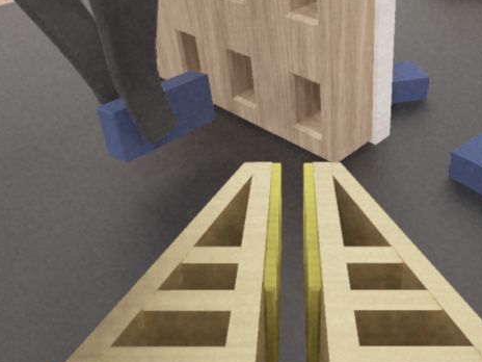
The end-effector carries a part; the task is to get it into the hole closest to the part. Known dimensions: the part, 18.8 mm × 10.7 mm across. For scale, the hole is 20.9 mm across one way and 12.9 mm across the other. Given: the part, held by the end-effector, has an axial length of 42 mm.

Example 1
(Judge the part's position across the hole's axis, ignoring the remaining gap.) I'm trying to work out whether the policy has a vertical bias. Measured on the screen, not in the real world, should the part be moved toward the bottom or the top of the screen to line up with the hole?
Bottom
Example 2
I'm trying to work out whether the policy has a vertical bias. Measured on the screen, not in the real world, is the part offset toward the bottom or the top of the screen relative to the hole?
Top
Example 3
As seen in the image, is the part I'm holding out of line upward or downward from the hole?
upward
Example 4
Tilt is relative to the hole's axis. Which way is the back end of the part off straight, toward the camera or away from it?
Toward the camera, by 7°.
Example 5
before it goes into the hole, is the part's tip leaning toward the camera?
no
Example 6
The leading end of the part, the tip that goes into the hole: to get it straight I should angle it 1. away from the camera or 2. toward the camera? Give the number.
2
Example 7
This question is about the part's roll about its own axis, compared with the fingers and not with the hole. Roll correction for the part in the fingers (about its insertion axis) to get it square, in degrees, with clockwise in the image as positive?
7°
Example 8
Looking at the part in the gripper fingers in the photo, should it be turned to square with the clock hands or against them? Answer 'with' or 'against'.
with
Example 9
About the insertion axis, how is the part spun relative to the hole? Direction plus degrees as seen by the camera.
CCW 7°
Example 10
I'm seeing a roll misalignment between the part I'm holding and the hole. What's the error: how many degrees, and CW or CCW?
7° CCW
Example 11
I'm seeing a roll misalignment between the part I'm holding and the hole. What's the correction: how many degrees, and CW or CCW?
7° CW
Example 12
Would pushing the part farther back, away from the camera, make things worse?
Yes
